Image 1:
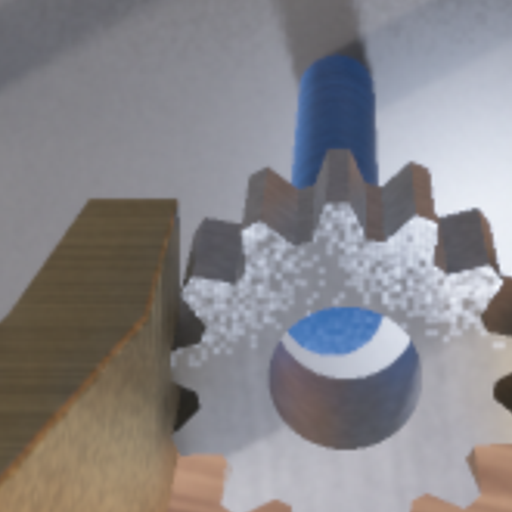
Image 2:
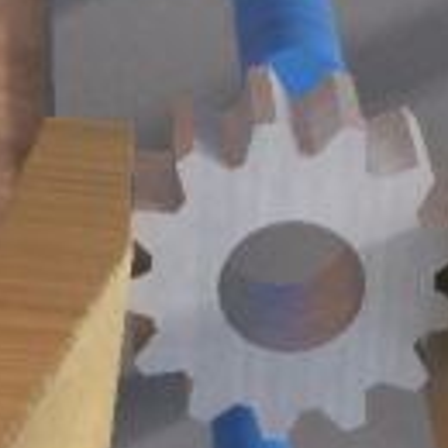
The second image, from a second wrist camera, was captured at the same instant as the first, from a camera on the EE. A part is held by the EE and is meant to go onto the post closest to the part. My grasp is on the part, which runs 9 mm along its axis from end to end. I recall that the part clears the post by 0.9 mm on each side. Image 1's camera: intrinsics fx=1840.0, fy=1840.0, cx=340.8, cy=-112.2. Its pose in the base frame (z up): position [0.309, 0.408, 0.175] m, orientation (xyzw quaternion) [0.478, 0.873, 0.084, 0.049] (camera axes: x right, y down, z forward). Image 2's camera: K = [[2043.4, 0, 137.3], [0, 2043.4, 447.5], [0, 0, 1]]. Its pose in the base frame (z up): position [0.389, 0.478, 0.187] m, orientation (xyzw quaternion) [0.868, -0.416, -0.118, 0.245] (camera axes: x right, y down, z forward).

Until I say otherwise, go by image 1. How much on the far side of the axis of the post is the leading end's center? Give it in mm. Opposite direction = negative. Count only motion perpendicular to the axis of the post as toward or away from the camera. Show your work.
Image 1: leading end at [345, 312], post at [332, 307]
Image 2: leading end at [282, 223], post at [296, 99]
Let g be the gap along the axis, d the offset away from image 1's camera, and s the offset to the right in image 1
s ≈ 0.9 mm
In image 1 it looks 0.3 mm out along the axis: 0.41 g + 0.91 d - 0.01 s = 0.3
In image 2 it looks 7.8 mm out along the axis: 0.38 g - 0.88 d - 0.29 s = 7.8
Solving: g = 10.8 mm, d = -4.5 mm
Answer: -4.5
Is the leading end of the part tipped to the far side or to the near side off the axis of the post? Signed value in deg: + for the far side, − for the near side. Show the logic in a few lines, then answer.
If it were straight, the part would be seen about 24° from end-on
It's seen about 24° from end-on
Its rear end leans 24 - 24 = 0°
Answer: 0
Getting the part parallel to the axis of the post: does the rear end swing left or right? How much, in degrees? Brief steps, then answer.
Leading end at [345, 312]
10 mm back along its center line: [345, 384]
If it were straight, that would be at [345, 384]
The difference has a component of 0.0 px left
At about 17.04 px/mm, that's 0.0 / 17.04 = 0.0 mm
Its rear end leans asin(0.0 / 10) = 0° that way
Answer: 0°
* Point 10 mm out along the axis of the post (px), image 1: [330, 371]
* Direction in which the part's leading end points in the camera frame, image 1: [0.00, -0.19, 0.98]
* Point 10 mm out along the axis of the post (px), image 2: [306, 157]
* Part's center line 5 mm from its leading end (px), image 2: [287, 257]
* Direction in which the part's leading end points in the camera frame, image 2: [0.00, -0.52, 0.85]
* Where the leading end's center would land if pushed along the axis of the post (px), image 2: [273, 157]
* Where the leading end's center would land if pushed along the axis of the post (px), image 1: [346, 247]
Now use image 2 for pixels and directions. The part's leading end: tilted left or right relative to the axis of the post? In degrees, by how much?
0°
